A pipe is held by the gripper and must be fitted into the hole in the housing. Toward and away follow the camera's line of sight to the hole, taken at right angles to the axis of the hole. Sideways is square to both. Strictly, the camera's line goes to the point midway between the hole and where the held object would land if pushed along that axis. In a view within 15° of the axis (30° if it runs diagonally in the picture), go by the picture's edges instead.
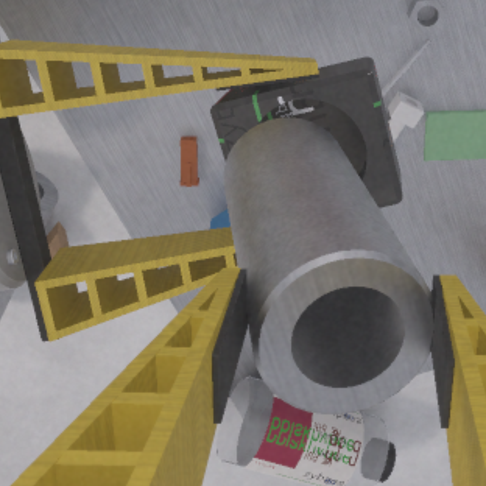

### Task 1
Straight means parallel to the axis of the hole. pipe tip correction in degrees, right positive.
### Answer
15
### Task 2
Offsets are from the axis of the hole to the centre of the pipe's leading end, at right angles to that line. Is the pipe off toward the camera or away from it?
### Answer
away
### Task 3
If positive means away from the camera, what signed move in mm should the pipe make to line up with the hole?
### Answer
-4.2 mm
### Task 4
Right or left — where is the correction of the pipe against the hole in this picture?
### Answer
Right
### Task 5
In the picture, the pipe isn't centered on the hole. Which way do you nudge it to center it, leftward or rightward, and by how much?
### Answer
Rightward, 4.0 mm
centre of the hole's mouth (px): x=307, y=157
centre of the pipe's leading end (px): x=286, y=176
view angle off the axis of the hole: 16°
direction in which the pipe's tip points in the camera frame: [-0.27, -0.34, 0.90]
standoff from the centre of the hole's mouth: 13.0 mm
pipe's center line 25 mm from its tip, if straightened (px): x=275, y=203
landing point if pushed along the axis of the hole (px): x=291, y=165
